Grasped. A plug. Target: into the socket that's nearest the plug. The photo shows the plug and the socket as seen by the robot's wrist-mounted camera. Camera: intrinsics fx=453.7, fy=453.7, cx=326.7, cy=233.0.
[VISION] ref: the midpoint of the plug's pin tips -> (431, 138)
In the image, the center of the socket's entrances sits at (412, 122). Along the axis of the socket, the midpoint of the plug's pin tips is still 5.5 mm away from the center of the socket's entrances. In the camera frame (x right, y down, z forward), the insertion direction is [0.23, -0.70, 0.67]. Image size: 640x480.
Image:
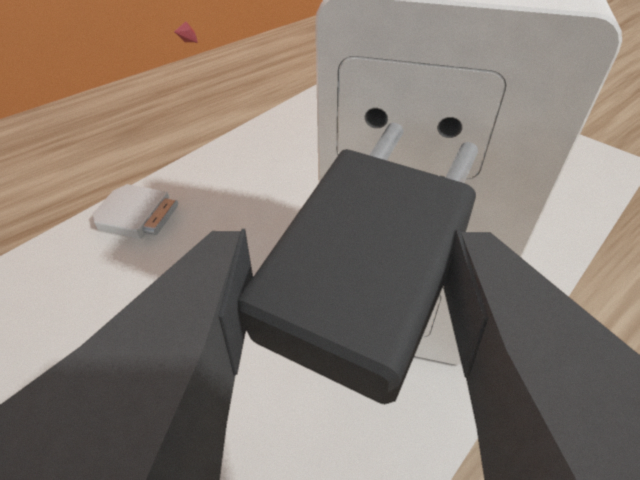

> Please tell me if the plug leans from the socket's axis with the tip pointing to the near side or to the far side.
Near side
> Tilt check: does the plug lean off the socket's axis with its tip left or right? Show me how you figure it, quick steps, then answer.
Tip at (431, 138)
50 mm back along its center line: (344, 298)
If it were straight, that would be at (410, 298)
The difference has a component of 66.0 px left
At about 5.49 px/mm, that's 66.0 / 5.49 = 12.0 mm
Its rear end leans asin(12.0 / 50) = 14° that way, so its tip points right
Answer: Right
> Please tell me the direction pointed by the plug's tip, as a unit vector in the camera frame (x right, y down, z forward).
[0.46, -0.72, 0.52]
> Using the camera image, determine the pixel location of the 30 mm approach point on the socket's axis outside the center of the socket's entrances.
(397, 198)
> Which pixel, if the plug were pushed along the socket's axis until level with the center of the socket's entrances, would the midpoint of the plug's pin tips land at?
(433, 126)
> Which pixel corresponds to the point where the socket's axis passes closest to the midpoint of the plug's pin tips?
(410, 134)
